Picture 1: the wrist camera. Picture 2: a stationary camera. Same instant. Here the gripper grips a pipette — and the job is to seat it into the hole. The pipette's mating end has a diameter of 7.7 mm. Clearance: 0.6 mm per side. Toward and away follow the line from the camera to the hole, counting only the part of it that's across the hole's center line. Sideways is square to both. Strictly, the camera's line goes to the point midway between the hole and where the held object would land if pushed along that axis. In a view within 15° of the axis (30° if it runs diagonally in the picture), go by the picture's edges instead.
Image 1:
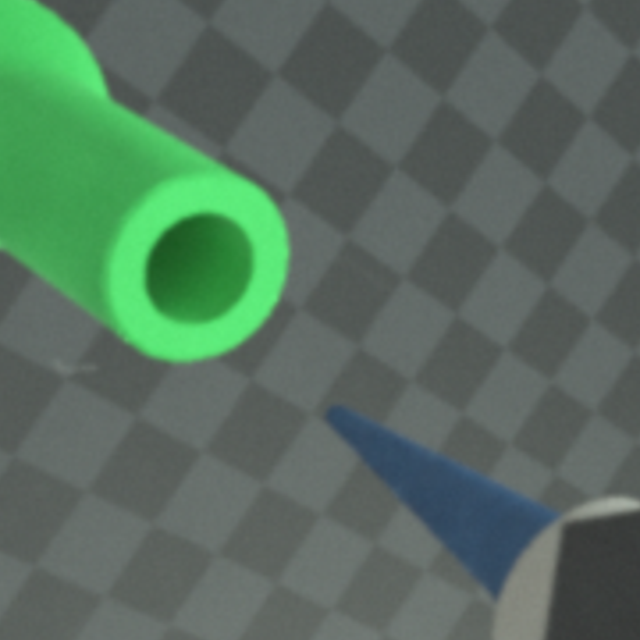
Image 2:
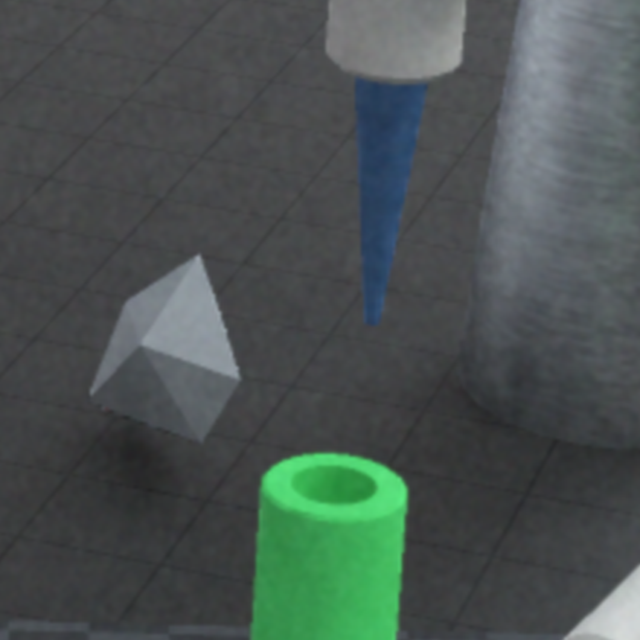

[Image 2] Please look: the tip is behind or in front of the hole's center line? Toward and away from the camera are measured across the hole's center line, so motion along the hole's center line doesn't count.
in front
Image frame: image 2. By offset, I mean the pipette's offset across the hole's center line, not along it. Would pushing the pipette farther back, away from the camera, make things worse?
No
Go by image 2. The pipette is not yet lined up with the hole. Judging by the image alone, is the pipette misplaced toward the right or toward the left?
Toward the right
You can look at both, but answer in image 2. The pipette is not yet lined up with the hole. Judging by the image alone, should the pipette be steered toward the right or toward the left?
Toward the left
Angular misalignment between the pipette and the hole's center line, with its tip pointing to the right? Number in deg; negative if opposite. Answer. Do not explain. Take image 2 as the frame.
-1
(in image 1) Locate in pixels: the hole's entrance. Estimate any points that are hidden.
[200, 269]
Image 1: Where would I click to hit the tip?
[334, 414]
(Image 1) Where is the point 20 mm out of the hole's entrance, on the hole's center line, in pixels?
[342, 364]
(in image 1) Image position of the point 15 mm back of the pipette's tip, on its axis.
[456, 504]
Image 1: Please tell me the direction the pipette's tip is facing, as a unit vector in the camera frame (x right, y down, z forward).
[-0.68, -0.40, 0.62]
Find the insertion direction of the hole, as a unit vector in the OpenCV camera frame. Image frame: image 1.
[-0.68, -0.39, 0.62]
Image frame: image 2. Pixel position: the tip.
[371, 322]
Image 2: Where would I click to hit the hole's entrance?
[334, 484]
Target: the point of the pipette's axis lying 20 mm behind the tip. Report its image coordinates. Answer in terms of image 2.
[386, 136]
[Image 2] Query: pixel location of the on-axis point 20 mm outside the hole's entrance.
[346, 303]
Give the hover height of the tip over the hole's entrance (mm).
19
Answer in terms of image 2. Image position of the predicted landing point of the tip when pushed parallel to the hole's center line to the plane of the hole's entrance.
[359, 499]
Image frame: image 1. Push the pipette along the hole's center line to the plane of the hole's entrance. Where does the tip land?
[198, 319]
